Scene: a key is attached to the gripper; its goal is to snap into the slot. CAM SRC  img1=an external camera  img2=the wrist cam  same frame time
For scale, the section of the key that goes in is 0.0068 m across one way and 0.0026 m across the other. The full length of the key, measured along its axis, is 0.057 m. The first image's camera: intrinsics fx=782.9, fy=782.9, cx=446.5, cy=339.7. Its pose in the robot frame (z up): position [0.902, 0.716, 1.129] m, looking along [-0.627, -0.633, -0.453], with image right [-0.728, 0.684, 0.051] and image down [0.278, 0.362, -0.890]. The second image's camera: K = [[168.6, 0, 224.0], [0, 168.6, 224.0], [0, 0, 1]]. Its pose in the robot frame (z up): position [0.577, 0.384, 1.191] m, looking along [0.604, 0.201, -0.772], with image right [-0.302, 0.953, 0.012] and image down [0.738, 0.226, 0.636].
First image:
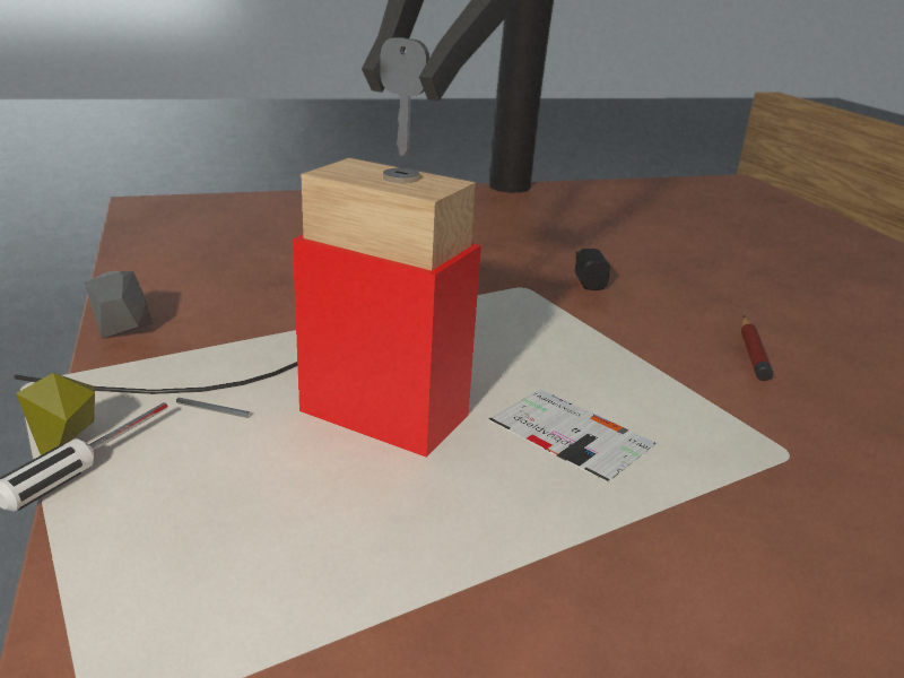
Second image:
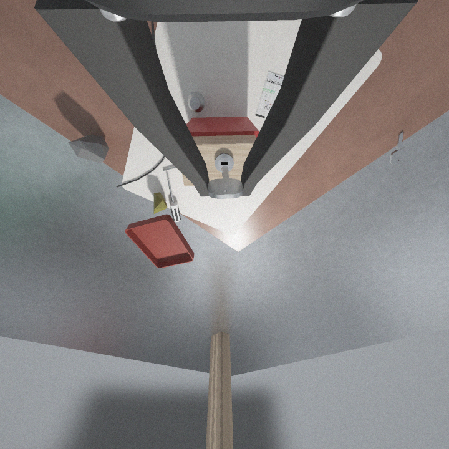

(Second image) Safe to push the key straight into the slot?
Yes. It's lined up and straight, so slide it straight in.
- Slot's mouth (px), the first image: (401, 172)
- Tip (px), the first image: (402, 155)
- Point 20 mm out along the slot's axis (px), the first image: (402, 134)
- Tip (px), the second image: (224, 166)
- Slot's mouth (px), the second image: (224, 163)
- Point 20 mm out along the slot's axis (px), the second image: (224, 171)
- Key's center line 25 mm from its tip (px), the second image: (224, 177)
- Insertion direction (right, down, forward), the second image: [-0.01, -0.64, 0.77]
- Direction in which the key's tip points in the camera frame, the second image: [-0.01, -0.64, 0.77]
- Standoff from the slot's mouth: 0.94 cm
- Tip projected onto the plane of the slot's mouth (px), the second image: (224, 163)
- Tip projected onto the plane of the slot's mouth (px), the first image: (401, 172)
